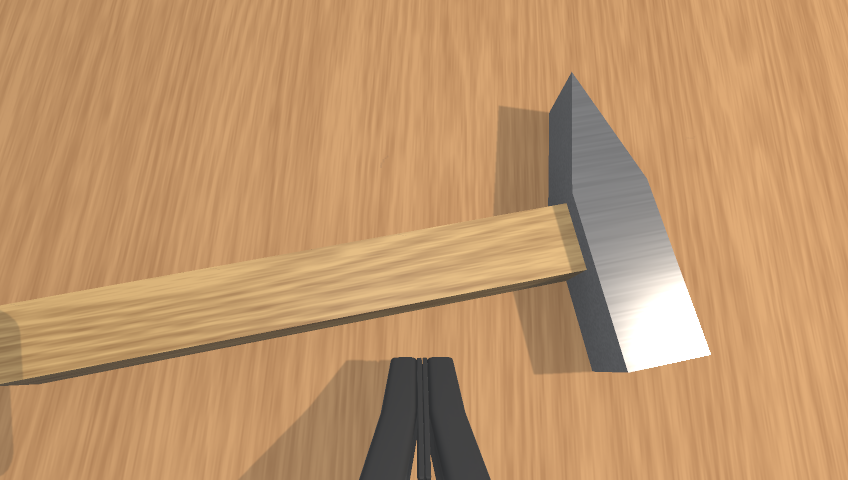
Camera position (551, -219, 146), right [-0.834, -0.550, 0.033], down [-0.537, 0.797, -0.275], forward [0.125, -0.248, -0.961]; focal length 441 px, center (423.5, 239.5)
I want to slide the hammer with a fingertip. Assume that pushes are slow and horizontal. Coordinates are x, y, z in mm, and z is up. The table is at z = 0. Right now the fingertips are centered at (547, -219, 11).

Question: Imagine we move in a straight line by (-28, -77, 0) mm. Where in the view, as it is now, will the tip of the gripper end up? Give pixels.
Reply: (621, 218)

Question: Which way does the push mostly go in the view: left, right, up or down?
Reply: right

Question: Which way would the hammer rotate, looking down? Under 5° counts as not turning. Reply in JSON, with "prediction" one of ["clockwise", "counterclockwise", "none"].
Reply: {"prediction": "none"}
